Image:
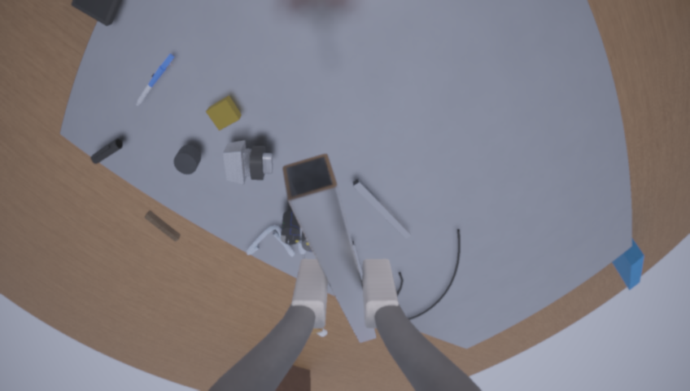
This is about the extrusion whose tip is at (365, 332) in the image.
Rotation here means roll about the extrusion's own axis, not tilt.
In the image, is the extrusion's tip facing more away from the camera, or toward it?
away

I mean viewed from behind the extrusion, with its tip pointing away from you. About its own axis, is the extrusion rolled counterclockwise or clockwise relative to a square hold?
counterclockwise
